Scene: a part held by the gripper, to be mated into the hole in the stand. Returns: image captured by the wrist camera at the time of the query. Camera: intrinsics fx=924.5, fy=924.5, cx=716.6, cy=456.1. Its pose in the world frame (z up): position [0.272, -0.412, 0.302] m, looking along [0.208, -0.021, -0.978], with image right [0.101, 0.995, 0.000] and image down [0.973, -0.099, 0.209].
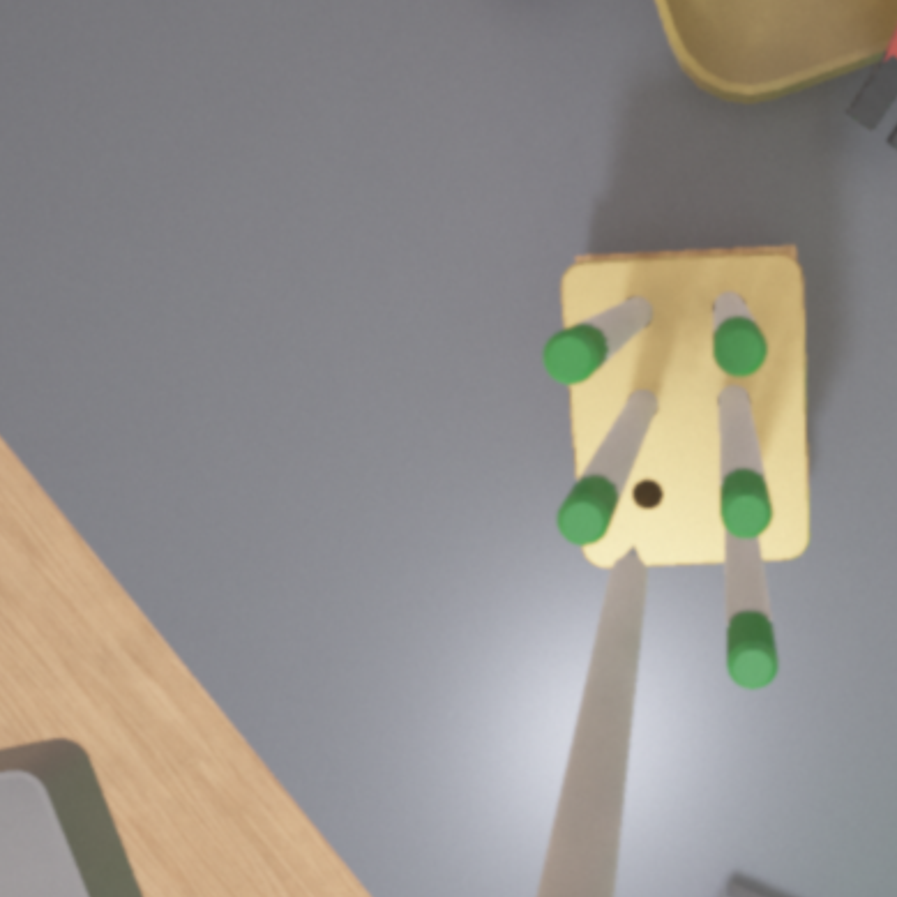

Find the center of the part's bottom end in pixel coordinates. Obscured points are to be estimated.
(633, 545)
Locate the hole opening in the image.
(647, 494)
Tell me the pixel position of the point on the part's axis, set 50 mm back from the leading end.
(619, 634)
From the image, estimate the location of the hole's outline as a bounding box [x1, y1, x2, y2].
[631, 478, 663, 510]
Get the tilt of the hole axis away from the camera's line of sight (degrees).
15°
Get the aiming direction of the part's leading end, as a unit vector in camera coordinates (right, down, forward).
[-0.04, -0.21, 0.98]
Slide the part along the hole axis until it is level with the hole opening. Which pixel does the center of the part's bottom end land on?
(646, 501)
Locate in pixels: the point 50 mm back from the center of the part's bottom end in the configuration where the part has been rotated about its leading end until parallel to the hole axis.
(608, 633)
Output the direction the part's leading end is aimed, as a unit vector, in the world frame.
[-0.01, -0.04, -1.00]
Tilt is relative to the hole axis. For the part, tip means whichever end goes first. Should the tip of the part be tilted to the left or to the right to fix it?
The tip should be tilted to the right.
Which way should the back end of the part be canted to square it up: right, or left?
It should be canted left.
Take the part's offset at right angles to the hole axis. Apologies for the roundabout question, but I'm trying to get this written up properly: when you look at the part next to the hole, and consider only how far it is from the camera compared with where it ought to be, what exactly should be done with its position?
Move it closer to the camera
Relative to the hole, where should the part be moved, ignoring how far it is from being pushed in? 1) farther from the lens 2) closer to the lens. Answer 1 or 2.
2
